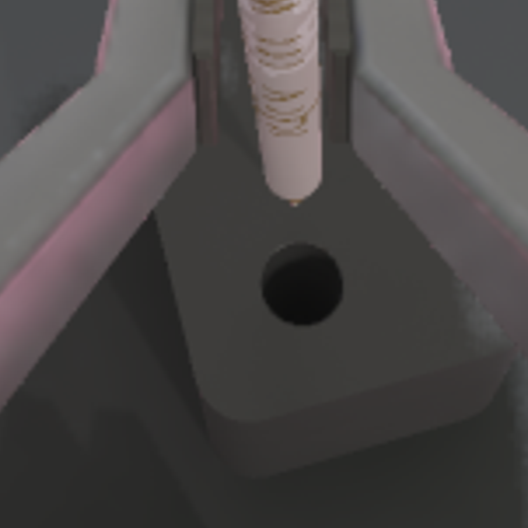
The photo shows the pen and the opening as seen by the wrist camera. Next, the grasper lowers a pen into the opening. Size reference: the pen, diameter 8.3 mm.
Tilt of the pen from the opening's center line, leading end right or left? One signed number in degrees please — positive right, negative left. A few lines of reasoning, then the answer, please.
Leading end at (296, 203)
50 mm back along its center line: (287, 104)
If it were straight, that would be at (297, 74)
The difference has a component of 9.9 px left
At about 7.86 px/mm, that's 9.9 / 7.86 = 1.3 mm
Its top leans asin(1.3 / 50) = 1° that way, so its leading end points right
Final answer: 1
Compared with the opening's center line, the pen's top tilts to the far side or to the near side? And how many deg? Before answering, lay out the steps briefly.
If it were straight, the pen would be seen about 19° from end-on
It's seen about 14° from end-on
Its top leans 19 - 14 = 5° to the near side, so its leading end points to the far side
Final answer: Near side, 5°
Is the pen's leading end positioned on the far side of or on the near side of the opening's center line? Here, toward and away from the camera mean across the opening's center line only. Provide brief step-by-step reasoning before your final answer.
Leading end at (296, 203), opening at (301, 283)
Gap along the axis ≈ 6.4 mm
Pushed straight in, it lands at (296, 216)
Its miss has a component of 66.5 px to the far side
Scale that way ≈ 6.26 px/mm
Offset = 66.5 / 6.26 = 10.6 mm
Final answer: Far side
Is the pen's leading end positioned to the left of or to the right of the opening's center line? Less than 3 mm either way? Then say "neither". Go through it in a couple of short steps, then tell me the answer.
Leading end at (296, 203), opening at (301, 283)
Gap along the axis ≈ 6.4 mm
Pushed straight in, it lands at (296, 216)
Its miss has a component of 6.9 px left
Scale that way ≈ 6.3 px/mm
Offset = 6.9 / 6.3 = 1.1 mm
Final answer: neither
